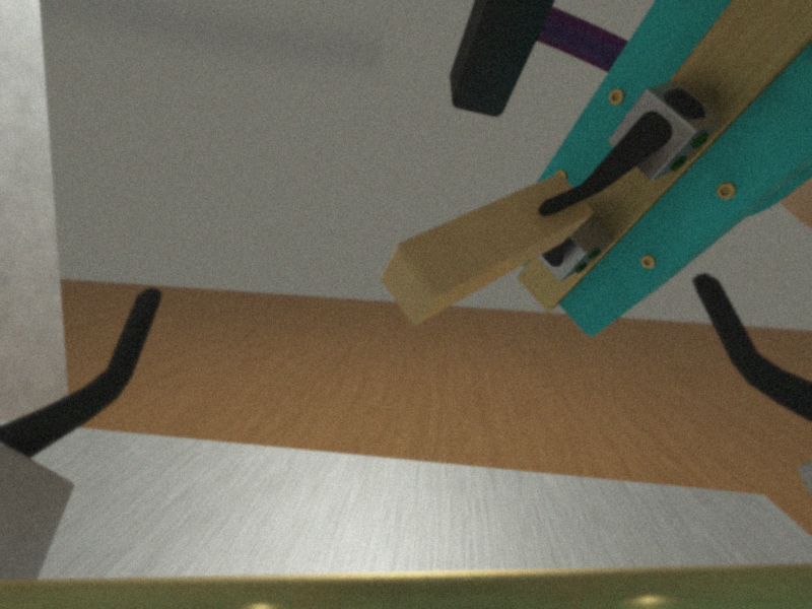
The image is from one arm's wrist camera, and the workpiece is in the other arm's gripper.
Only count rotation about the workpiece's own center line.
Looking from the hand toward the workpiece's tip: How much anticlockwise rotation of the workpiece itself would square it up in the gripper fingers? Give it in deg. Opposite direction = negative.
-6

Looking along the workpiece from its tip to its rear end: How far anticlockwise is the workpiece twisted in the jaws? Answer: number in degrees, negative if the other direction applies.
-6

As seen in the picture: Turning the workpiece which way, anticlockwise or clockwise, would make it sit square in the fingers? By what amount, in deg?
anticlockwise, 6°
